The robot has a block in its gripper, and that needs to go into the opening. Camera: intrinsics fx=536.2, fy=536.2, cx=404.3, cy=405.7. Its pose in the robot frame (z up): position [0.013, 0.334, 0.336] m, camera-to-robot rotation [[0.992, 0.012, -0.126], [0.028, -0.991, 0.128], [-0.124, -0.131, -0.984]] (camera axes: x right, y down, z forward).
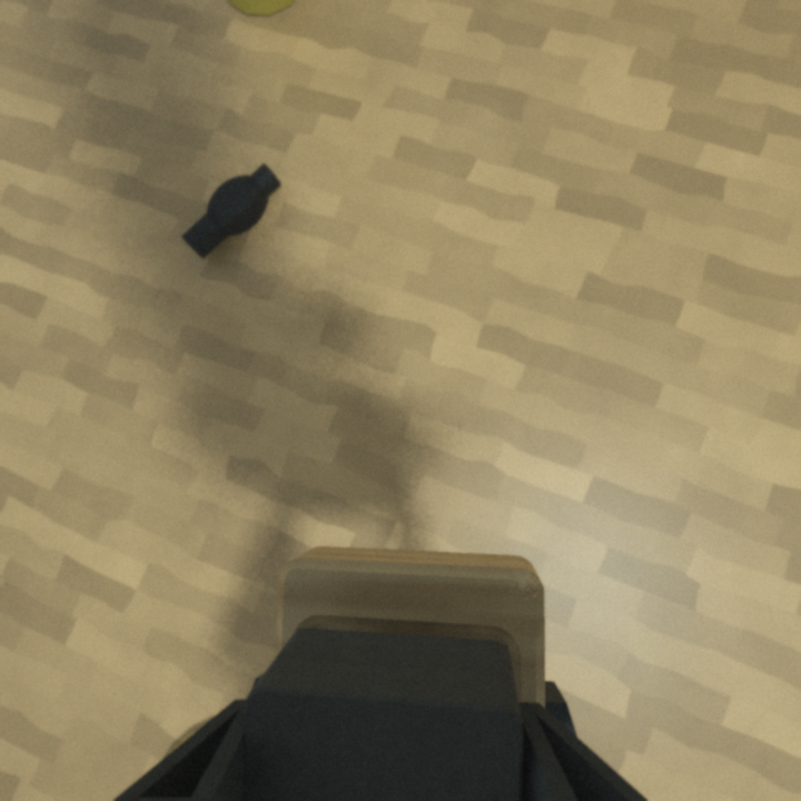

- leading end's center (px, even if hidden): x=397, y=709
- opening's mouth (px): x=402, y=706
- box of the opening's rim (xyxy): [296, 624, 510, 796]
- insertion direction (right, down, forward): [0.13, 0.09, 0.99]
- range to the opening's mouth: 11.6 cm
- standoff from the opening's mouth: 6.8 mm
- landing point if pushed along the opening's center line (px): x=402, y=692
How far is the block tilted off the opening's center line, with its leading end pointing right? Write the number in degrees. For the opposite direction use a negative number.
-2
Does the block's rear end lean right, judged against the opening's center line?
yes
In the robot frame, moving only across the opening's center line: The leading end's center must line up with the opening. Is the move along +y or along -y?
-y
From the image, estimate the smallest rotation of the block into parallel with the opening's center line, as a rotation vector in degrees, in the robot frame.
[-6, -1, 0]
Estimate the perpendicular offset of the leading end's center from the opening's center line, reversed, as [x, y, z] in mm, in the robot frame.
[0.0, -2.6, -0.1]
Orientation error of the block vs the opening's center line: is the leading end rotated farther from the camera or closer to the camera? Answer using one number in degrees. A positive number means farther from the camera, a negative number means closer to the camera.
-6
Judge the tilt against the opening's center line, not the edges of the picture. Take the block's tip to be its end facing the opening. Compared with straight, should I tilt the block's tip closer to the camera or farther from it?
Farther from the camera.
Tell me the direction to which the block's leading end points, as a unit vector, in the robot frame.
[-0.01, 0.15, -0.99]
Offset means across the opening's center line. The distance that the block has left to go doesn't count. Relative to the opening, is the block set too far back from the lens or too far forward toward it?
Too far forward toward the lens, 2.5 mm.
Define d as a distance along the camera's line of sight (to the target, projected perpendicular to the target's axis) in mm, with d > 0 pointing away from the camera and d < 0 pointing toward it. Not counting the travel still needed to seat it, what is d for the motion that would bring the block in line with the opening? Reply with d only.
2.5
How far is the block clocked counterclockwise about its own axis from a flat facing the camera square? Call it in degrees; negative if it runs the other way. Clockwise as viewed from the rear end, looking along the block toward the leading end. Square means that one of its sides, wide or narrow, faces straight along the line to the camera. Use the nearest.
12
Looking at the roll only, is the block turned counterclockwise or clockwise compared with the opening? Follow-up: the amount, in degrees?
0 degrees
